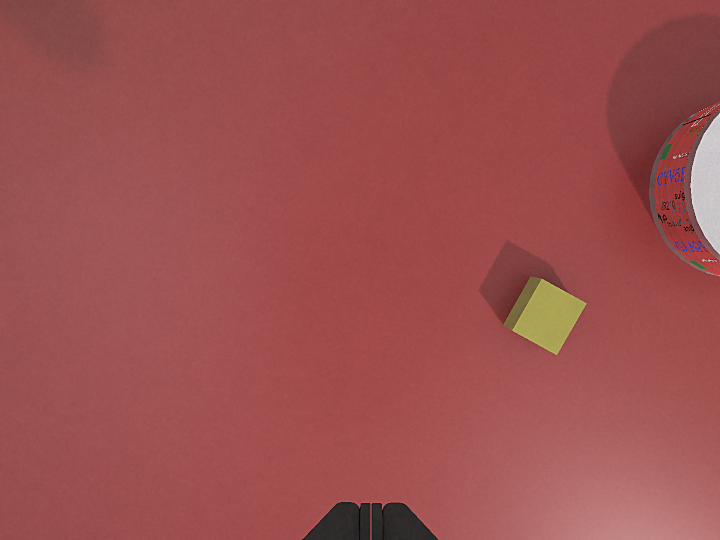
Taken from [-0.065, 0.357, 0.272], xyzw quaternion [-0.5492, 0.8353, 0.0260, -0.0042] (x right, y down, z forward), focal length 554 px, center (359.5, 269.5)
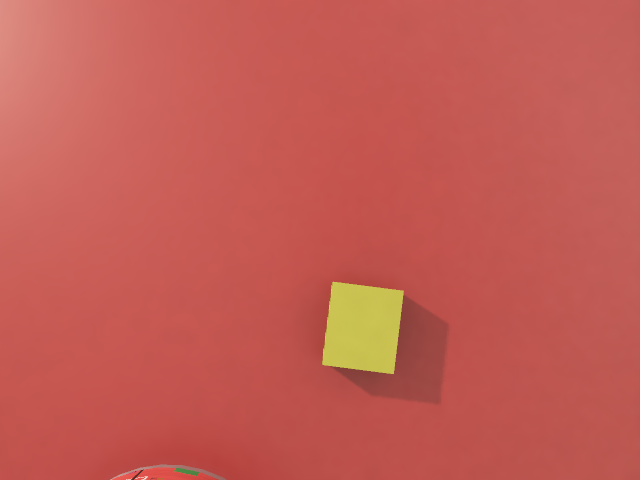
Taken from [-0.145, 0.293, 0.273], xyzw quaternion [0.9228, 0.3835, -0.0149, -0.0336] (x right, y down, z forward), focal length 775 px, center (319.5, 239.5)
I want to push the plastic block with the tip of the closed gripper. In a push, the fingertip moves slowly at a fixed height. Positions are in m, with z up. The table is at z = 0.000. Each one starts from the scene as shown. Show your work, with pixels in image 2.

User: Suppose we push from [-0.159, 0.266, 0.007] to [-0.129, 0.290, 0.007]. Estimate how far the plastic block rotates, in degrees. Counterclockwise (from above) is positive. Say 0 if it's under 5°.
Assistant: Center of mass: [361, 326]
Path: [236, 323] to [348, 338]
Looking along the push, its line passes 0.005 m right of the center of mass.
Pushing on the right turns it counterclockwise.
Answer: 29

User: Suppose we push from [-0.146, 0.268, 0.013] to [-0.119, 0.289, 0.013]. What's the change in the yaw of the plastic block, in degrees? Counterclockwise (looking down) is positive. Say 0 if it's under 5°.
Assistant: Center of mass: [361, 326]
Path: [267, 347] to [369, 360]
Looking along the push, its line passes 0.011 m right of the center of mass.
Pushing on the right turns it counterclockwise.
Answer: 49
